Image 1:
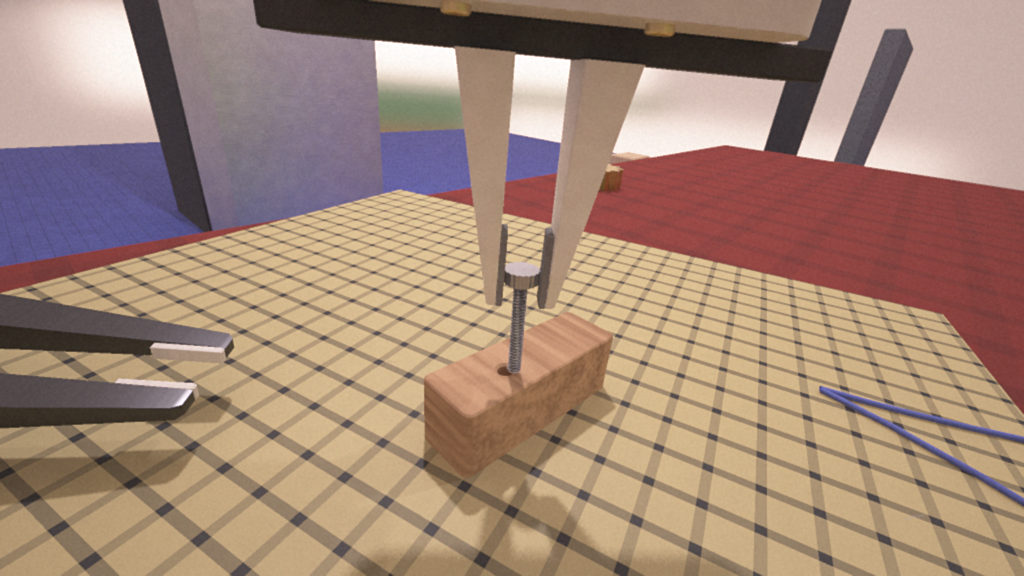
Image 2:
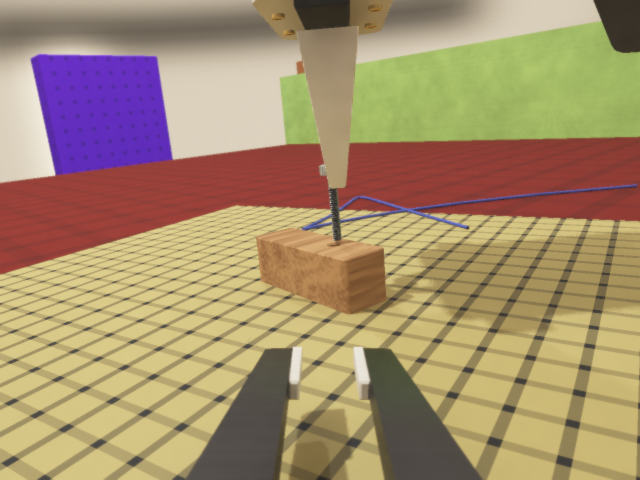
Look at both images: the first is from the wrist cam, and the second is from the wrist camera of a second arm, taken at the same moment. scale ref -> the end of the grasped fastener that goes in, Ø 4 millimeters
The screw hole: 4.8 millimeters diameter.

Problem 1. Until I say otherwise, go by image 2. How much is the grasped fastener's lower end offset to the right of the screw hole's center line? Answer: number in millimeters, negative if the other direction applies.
1.7
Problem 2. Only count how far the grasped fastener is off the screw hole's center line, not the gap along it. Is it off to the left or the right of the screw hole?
right
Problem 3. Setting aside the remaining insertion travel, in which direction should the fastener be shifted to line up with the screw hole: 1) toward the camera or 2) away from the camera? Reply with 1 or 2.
1
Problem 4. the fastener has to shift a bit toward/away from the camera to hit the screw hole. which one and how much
toward, 2.4 mm
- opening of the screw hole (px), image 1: (505, 369)
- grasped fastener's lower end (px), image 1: (514, 369)
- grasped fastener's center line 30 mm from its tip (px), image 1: (521, 275)
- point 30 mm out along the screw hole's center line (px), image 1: (513, 277)
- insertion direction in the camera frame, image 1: [-0.08, 0.90, 0.44]
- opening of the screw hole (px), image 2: (333, 244)
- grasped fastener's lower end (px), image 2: (337, 240)
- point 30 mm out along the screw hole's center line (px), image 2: (328, 173)
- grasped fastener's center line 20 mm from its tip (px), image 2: (333, 193)
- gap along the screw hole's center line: 1.1 mm
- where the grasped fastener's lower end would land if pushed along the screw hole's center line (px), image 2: (337, 242)
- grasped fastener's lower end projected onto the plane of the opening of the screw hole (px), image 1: (513, 373)
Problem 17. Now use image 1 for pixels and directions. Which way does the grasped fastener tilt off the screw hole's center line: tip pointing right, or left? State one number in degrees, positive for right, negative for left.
1
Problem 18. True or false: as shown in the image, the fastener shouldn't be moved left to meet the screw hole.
False
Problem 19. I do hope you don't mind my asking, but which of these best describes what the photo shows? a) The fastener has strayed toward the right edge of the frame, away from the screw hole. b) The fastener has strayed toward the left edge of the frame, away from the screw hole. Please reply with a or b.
a
